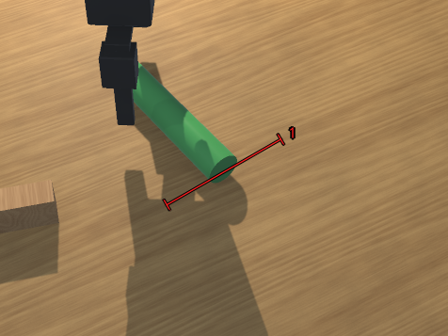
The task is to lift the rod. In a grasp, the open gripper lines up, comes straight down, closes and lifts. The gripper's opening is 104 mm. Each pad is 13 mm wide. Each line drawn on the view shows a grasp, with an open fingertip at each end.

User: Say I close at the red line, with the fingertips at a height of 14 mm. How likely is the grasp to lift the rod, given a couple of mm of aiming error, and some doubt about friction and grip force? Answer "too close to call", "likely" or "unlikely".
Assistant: likely
